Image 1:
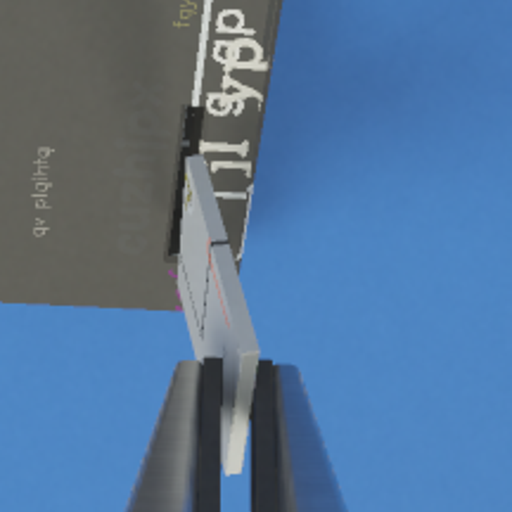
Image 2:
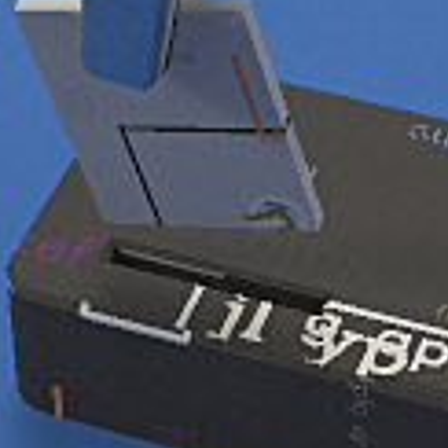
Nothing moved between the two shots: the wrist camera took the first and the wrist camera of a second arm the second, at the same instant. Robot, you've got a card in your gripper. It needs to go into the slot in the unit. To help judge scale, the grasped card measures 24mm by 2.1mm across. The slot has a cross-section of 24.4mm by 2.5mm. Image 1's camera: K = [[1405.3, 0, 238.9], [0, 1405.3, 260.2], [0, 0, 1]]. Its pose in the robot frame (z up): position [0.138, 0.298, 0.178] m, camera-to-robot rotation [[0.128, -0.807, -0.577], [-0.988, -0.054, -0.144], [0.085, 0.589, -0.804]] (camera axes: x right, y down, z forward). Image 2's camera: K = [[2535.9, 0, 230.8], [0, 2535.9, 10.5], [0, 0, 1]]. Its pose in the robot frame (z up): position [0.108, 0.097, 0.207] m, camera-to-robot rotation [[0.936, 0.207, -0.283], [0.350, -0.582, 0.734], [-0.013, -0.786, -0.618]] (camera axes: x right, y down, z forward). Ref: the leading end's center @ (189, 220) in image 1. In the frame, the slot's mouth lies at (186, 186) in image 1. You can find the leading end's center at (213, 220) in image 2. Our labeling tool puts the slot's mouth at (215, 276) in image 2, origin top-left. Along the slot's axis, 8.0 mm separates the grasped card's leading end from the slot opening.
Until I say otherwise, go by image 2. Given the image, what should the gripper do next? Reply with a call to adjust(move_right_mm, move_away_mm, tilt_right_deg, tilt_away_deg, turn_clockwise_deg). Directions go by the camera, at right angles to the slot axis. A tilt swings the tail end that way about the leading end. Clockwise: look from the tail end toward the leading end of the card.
adjust(0.1, -0.1, 14, 5, 4)
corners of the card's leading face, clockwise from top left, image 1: (186, 155), (202, 153), (191, 280), (176, 282)
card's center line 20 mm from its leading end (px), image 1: (220, 338)
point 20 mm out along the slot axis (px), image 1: (194, 274)
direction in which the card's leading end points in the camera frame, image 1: [-0.22, -0.73, 0.64]
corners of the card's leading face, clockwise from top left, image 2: (110, 208), (324, 216), (319, 232), (105, 223)
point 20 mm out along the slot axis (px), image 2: (212, 134)
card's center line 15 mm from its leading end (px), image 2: (175, 123)
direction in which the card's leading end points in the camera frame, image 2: [0.25, 0.71, 0.66]
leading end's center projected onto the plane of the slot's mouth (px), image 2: (214, 276)
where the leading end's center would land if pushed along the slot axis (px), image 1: (185, 187)

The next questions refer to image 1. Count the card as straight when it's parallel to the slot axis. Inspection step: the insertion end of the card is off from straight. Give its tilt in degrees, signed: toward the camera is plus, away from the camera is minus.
13°

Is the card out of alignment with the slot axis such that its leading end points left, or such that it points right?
left
